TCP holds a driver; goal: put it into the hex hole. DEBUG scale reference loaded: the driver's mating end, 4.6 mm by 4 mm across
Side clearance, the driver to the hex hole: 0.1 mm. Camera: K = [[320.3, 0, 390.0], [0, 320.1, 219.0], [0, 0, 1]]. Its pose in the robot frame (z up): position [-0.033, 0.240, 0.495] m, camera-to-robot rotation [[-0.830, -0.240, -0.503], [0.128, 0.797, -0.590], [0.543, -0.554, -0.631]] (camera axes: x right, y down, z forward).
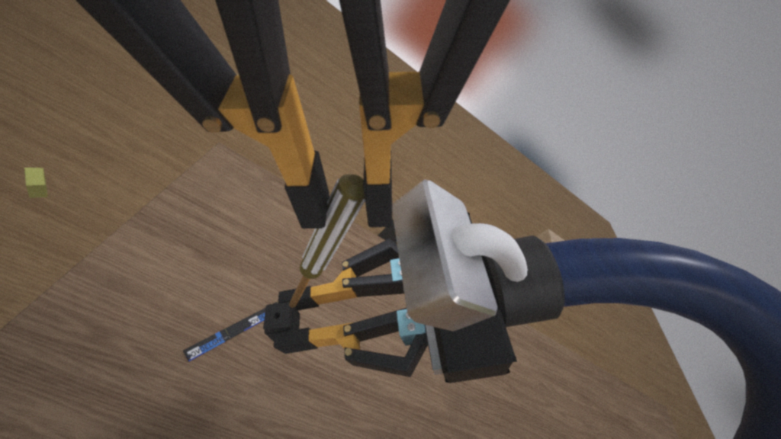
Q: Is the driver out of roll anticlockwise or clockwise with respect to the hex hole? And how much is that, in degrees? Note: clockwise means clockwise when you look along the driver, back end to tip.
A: Hard to tell from this view: probably between 27° clockwise and 9° anticlockwise. I'd look again from closer, or from another side.
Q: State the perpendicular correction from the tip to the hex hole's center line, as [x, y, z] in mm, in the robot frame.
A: [14.0, -3.1, -9.5]
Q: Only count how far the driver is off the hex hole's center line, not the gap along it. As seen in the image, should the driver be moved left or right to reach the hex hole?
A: Left
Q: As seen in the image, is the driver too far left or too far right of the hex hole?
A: Too far right
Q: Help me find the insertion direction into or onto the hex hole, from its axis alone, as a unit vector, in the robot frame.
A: [-0.56, 0.00, -0.83]
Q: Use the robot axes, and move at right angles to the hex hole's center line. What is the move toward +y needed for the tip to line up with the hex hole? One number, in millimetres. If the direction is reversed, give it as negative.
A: -3.1
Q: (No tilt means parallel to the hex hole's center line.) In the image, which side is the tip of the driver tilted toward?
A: Left
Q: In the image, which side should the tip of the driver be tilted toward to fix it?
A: Right
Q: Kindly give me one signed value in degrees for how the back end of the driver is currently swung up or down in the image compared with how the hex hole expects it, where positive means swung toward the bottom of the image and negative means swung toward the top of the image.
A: -4°
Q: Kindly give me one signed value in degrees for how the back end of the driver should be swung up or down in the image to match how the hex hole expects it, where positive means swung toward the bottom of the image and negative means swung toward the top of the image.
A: +4°
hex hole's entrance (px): [276, 315]
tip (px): [292, 304]
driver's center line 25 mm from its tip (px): [301, 287]
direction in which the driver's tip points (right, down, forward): [-0.42, 0.59, 0.69]
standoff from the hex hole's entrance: 22.4 mm
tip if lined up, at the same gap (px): [266, 303]
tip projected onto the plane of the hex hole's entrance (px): [300, 316]
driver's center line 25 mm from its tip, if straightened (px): [281, 288]
